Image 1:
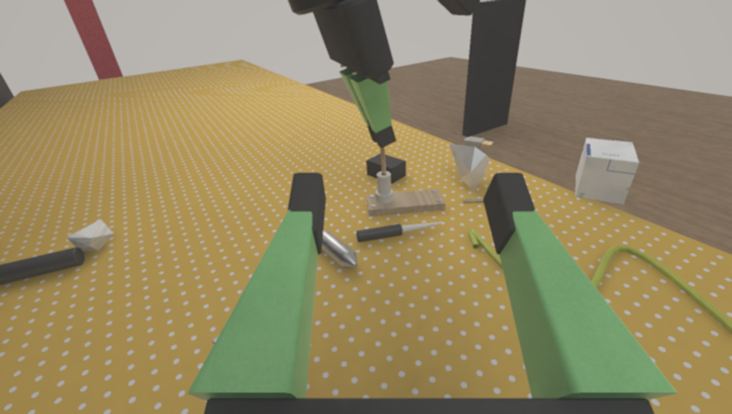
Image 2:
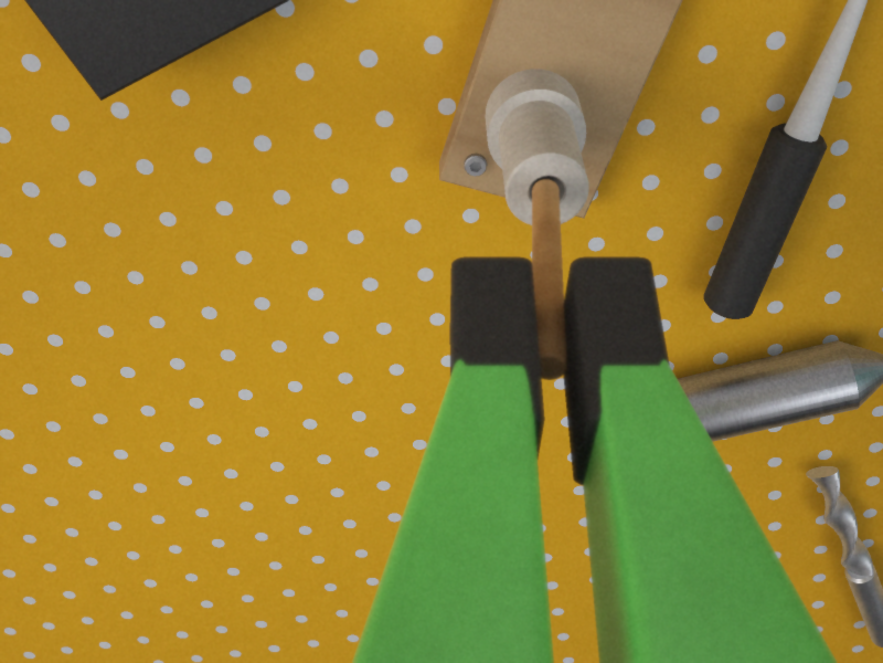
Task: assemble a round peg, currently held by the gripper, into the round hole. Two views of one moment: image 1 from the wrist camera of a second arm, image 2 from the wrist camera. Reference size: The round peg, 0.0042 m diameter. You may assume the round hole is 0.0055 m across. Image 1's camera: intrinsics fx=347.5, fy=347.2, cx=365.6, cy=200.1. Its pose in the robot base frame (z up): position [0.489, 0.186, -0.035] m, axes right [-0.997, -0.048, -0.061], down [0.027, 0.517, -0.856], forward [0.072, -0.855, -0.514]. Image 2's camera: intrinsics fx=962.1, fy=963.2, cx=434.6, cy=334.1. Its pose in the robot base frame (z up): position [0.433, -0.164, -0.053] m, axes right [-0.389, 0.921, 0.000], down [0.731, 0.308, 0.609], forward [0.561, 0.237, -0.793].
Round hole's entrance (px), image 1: (383, 173)
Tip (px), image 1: (384, 173)
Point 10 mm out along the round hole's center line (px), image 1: (383, 164)
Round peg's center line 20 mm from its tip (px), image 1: (382, 153)
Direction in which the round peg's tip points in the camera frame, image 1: [0.08, 0.89, 0.45]
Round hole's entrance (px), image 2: (547, 192)
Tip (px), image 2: (545, 190)
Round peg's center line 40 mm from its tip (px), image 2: (549, 345)
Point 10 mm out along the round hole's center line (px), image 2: (553, 225)
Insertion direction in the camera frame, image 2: [0.00, -0.61, 0.79]
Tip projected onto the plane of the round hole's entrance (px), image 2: (545, 189)
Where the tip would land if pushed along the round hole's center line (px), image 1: (384, 173)

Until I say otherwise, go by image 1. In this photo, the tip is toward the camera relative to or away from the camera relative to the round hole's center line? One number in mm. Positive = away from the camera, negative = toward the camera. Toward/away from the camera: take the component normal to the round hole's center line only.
1

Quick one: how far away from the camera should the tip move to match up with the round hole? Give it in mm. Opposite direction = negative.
-1

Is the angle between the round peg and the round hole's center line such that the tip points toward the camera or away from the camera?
Toward

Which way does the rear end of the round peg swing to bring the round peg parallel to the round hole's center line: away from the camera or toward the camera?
Toward

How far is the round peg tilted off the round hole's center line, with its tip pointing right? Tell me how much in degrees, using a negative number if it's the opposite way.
1
